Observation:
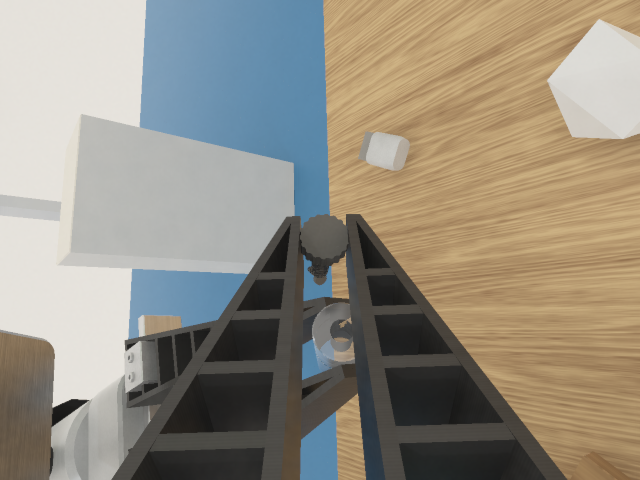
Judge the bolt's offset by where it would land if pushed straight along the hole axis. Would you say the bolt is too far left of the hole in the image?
Yes

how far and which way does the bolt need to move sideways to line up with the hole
5.6 mm right

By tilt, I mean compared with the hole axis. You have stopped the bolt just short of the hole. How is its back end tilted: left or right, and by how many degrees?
Right, 5°

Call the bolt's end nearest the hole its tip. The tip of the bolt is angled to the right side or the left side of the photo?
It is angled to the left side.

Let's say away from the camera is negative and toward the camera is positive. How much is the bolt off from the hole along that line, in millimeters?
-17.2 mm
